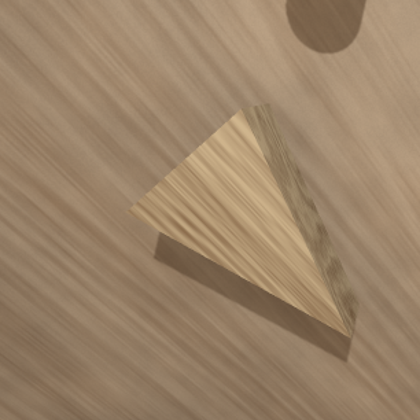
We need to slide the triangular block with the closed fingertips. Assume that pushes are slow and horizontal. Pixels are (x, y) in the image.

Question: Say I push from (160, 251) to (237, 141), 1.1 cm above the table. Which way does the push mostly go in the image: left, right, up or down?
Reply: up

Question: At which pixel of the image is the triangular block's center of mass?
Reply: (258, 217)

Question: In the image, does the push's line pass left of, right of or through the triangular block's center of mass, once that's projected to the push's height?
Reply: Left of it

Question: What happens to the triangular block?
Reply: It slides, and turns clockwise by about 55° (seen from above).
